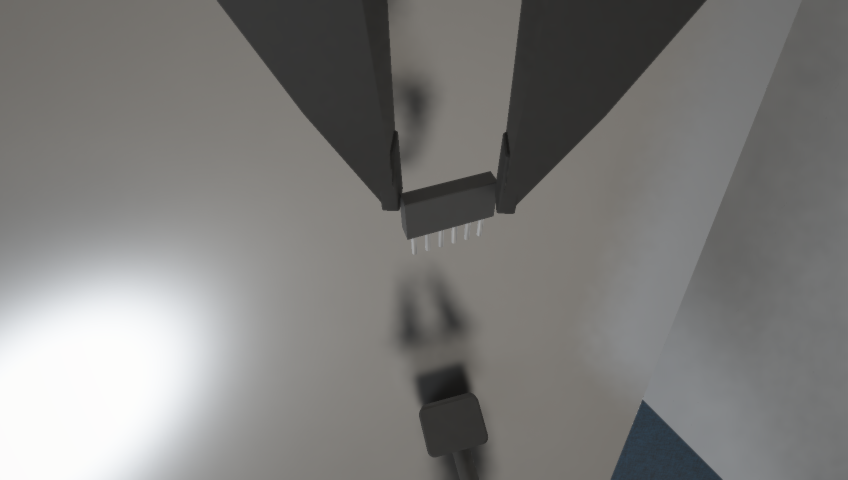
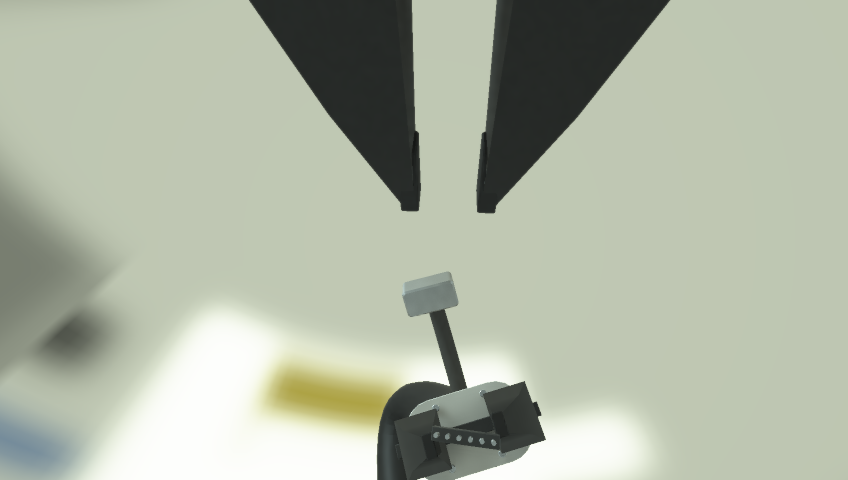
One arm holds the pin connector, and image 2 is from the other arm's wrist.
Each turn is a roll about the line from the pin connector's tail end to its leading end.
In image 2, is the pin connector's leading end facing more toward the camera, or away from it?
Toward
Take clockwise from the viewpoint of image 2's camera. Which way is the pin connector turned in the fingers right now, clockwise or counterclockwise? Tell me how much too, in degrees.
22° clockwise
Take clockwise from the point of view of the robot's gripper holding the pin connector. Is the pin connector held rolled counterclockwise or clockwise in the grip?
Counterclockwise
